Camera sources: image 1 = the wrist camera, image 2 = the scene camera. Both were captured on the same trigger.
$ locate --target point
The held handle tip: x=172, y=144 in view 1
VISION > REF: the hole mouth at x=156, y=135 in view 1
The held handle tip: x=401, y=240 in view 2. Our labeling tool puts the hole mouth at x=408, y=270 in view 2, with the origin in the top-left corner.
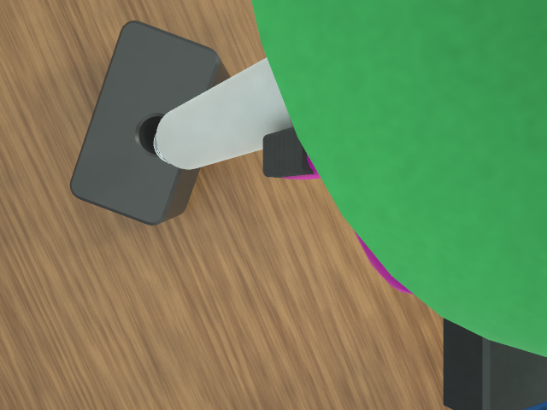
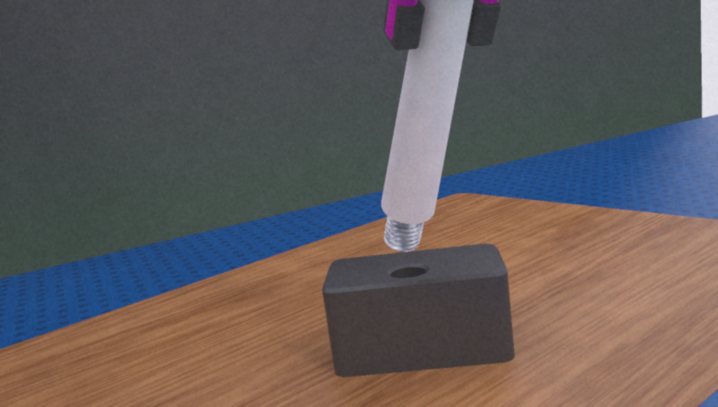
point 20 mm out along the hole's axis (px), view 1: x=142, y=131
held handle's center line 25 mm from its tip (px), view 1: x=191, y=136
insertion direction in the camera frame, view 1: [0.02, -0.07, 1.00]
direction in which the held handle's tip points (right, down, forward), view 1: [-0.48, 0.00, 0.88]
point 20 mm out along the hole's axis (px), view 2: x=403, y=228
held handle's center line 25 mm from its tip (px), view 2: x=409, y=196
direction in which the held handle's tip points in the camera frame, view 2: [-0.10, 0.76, 0.65]
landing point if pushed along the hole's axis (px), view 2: x=406, y=280
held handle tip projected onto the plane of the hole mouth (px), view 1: x=182, y=146
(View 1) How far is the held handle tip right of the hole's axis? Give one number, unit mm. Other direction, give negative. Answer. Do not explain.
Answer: +11.5
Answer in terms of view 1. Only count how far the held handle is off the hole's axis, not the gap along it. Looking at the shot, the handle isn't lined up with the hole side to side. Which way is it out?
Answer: Right
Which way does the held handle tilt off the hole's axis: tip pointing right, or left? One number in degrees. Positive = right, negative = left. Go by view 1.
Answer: -30
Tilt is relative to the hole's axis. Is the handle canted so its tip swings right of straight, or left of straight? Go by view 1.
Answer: Left
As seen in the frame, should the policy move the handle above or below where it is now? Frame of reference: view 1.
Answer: Above
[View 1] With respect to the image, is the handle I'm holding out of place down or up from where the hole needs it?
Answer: down
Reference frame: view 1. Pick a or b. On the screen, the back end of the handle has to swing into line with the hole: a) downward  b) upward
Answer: a
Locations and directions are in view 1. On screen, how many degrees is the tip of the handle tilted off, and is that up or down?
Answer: 4°, down
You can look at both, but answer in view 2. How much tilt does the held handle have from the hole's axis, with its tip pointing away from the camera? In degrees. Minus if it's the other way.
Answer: +27
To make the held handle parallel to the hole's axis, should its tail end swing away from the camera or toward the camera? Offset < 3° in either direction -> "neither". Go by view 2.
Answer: away
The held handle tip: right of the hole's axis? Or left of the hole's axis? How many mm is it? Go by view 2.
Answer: 1.2 mm left
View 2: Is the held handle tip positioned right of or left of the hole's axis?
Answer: left
